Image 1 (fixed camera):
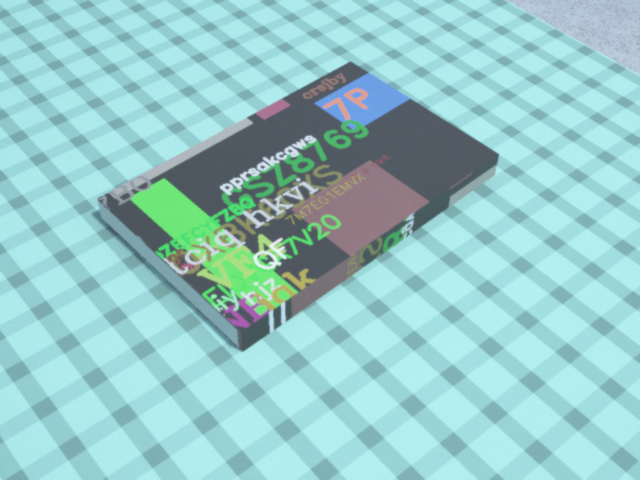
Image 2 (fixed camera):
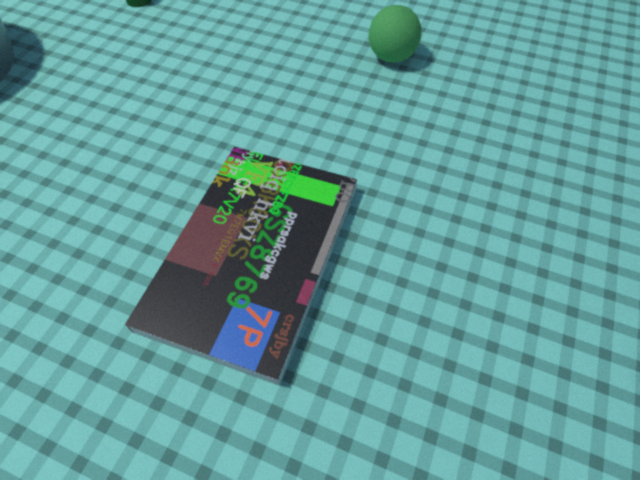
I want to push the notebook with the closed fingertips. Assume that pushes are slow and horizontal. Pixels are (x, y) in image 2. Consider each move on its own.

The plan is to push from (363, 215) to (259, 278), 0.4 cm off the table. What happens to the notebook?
It slides, and turns clockwise by about 15° (seen from above).

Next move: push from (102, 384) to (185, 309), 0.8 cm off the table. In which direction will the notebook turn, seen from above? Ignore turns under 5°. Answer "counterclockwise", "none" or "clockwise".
none

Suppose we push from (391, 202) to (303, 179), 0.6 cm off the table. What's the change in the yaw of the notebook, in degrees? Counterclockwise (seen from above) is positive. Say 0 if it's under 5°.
22

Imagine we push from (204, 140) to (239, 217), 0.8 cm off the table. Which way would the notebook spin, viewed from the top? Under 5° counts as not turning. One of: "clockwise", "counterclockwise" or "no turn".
clockwise

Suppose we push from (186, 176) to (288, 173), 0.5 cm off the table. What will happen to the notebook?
It slides, and turns clockwise by about 30° (seen from above).

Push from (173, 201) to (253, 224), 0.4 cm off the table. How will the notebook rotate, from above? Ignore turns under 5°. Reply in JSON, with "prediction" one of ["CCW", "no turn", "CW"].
{"prediction": "CW"}

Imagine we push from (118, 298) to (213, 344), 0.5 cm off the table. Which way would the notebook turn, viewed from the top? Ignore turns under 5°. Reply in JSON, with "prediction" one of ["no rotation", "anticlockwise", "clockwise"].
{"prediction": "anticlockwise"}

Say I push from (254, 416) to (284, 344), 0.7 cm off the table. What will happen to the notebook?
It slides, and turns counterclockwise by about 10° (seen from above).

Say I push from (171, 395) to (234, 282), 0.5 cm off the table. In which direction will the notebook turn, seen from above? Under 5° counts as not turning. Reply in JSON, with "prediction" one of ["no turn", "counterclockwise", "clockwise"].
{"prediction": "no turn"}

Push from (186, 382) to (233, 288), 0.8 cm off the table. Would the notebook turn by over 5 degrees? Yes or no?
No
